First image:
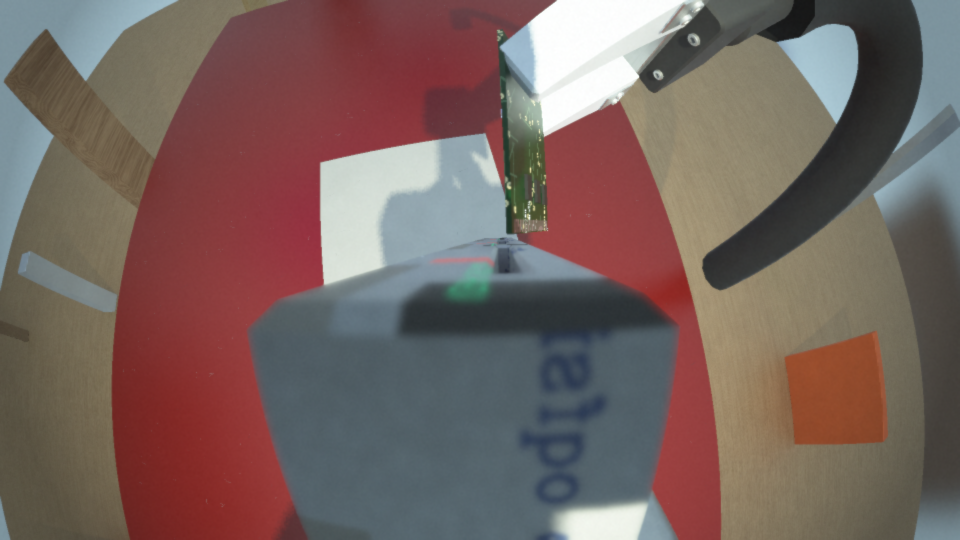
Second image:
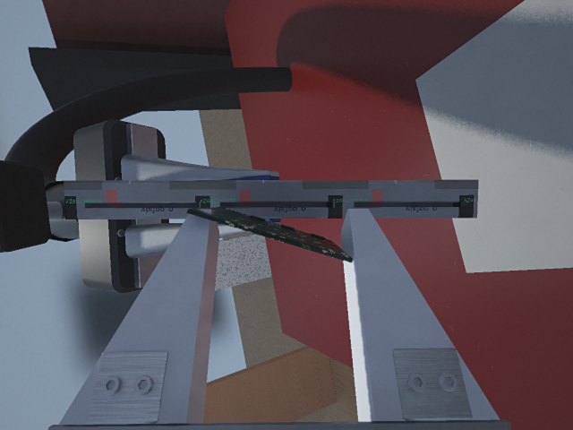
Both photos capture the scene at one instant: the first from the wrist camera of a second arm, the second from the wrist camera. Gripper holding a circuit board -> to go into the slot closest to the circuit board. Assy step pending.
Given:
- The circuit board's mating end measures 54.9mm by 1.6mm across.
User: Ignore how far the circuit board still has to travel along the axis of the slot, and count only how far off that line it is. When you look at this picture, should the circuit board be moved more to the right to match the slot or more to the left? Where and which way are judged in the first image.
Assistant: left
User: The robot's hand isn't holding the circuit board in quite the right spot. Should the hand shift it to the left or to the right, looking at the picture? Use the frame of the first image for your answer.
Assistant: It should shift it to the left.
